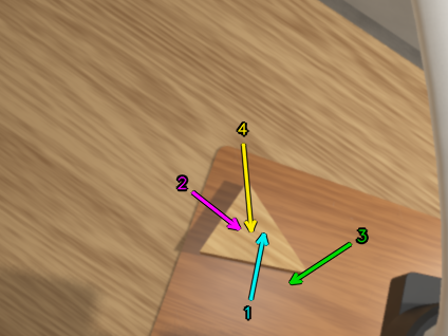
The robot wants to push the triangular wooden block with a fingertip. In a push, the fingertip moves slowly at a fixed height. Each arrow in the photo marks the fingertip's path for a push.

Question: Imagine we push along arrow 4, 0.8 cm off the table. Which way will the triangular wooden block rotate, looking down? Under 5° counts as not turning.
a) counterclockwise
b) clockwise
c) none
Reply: c
